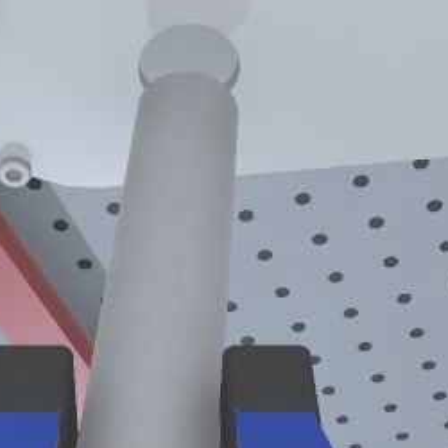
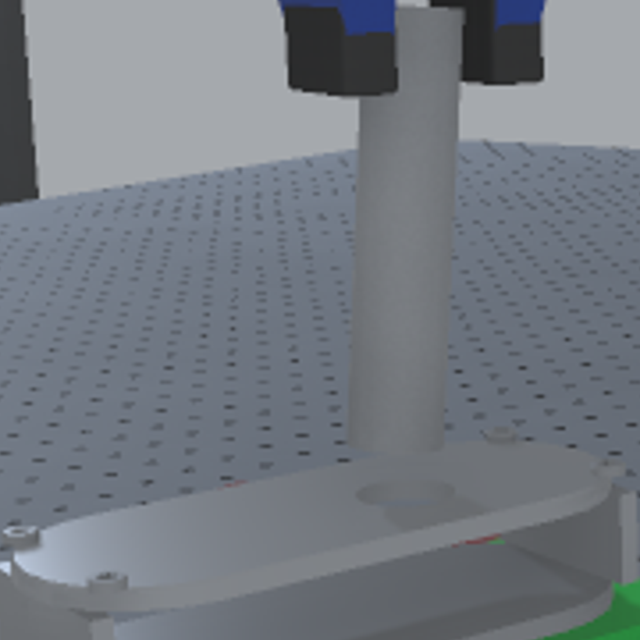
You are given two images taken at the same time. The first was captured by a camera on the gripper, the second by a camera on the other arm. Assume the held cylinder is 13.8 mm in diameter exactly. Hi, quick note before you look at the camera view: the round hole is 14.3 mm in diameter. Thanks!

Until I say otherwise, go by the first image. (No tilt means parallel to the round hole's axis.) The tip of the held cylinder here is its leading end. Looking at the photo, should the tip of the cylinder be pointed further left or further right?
It should be pointed further left.
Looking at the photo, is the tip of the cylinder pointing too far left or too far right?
It's pointing too far right.
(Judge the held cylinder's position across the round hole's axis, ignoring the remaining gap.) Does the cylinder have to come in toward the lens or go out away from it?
in
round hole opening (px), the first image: [188, 67]
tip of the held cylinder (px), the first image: [187, 113]
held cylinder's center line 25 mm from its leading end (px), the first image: [173, 238]
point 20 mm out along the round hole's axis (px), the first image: [193, 156]
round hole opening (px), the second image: [405, 492]
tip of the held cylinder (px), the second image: [395, 444]
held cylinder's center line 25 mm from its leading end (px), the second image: [402, 269]
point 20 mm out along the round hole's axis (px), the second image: [399, 354]
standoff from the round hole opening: 6.3 mm
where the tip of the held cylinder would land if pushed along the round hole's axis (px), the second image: [396, 487]
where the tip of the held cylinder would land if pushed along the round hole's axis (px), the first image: [186, 87]
